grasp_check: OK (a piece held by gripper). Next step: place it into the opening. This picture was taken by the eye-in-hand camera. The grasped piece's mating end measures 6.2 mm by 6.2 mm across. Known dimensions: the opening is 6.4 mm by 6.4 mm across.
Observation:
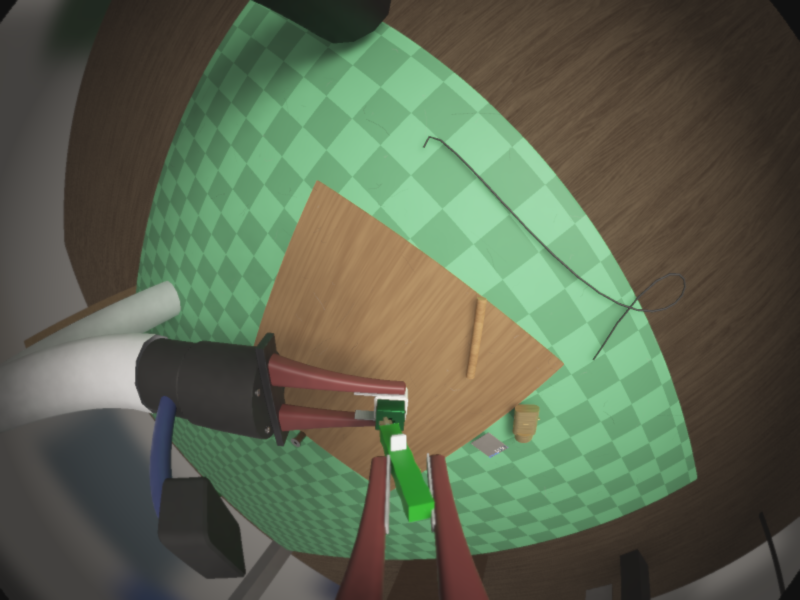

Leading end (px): (385, 421)
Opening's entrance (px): (390, 421)
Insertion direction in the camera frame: [0.01, -0.39, 0.92]
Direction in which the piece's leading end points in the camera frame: [-0.22, -0.17, 0.96]
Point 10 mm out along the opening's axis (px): (389, 432)
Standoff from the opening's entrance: 23 mm
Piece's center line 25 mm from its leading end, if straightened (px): (383, 458)
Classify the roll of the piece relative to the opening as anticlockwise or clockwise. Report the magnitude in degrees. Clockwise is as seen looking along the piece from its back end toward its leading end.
Can't tell exactly from this view: somewhere between 20° clockwise and 15° anticlockwise. A closer look or another angle would help.
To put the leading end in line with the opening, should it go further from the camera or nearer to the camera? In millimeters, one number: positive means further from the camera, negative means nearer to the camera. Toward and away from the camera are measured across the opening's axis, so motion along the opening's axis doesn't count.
+23
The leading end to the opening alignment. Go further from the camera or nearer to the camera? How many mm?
Further, 23 mm
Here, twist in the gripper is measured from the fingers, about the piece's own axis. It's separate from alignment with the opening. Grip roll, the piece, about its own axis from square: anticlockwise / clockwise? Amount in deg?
Unclear from this view: somewhere between 10° clockwise and 24° anticlockwise. I'd look again from closer, or from another side.
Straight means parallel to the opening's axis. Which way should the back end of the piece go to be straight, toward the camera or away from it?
Away from the camera, by 14°.
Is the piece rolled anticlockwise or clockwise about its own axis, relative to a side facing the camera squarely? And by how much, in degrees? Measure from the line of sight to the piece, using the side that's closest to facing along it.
Hard to tell from this view: probably between 26° clockwise and 9° anticlockwise. A closer look or another angle would help.
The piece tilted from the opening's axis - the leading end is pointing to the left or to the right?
Left
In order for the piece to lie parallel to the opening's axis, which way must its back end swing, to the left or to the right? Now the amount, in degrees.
Left, 13°
